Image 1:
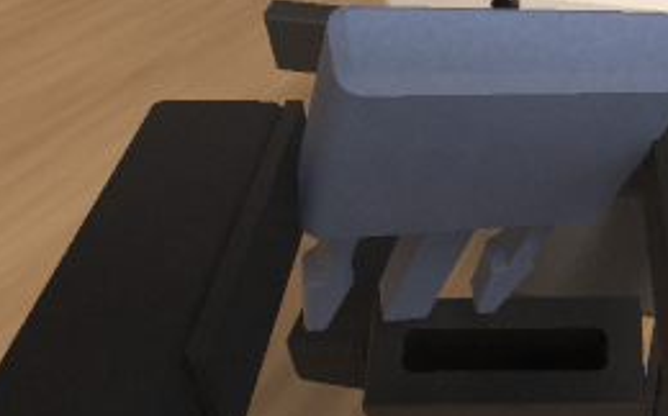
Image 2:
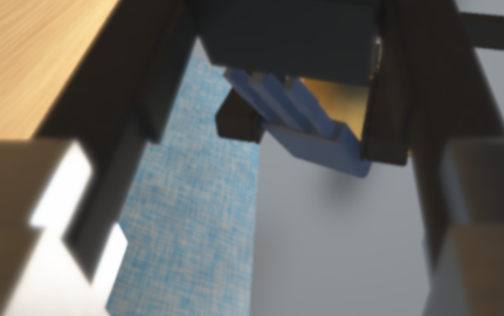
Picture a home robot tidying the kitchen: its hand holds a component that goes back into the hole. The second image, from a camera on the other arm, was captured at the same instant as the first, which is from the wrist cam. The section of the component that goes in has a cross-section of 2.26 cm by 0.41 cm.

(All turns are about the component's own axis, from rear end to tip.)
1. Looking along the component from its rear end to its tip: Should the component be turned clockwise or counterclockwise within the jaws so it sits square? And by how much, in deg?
clockwise, 13°
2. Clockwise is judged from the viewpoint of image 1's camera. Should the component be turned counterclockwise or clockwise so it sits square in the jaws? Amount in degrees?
clockwise, 13°
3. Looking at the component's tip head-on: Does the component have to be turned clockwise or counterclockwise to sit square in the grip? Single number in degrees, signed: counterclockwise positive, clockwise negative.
13
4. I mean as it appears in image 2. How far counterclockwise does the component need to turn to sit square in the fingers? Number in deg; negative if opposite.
13
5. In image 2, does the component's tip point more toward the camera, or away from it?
toward
